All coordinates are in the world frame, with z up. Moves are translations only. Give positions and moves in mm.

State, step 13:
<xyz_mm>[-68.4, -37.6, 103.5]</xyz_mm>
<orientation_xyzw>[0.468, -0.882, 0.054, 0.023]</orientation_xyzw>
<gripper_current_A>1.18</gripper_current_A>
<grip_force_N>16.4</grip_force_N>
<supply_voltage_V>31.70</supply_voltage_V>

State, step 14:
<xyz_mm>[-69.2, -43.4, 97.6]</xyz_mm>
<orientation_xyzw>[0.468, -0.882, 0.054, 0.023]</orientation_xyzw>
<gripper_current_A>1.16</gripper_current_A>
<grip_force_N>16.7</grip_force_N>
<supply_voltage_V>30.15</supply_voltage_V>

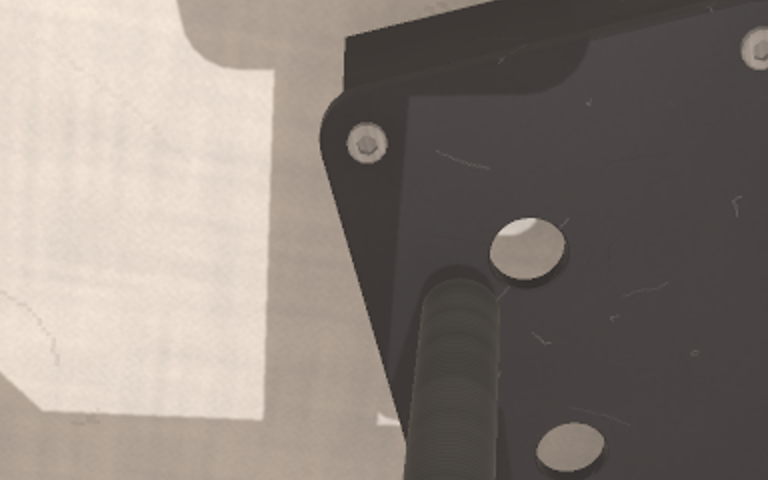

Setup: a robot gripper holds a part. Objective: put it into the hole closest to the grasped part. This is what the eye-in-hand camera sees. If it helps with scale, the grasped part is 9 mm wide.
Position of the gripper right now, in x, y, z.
[-69.2, -43.4, 97.6]
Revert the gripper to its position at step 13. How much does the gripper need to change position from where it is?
[0.8, 5.8, 5.9]
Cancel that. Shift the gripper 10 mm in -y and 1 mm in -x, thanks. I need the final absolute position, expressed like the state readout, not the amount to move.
[-70.2, -53.4, 97.6]
